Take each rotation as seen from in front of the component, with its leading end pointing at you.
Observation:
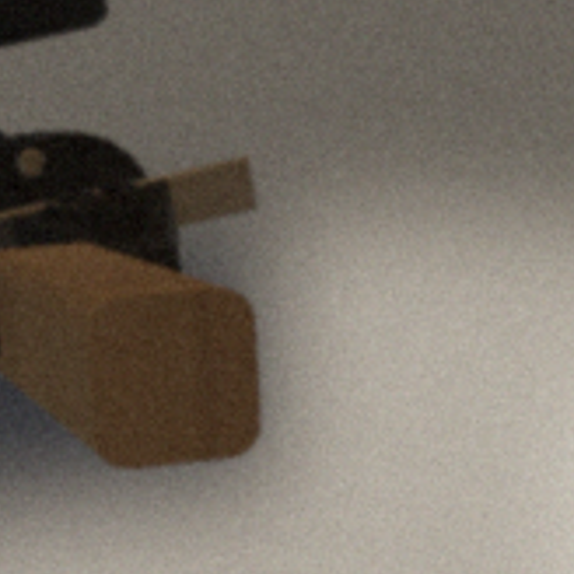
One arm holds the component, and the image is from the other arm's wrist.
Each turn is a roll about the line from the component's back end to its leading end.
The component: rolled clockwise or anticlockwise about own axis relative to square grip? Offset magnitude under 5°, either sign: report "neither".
clockwise
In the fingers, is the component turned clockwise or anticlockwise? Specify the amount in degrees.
9° clockwise
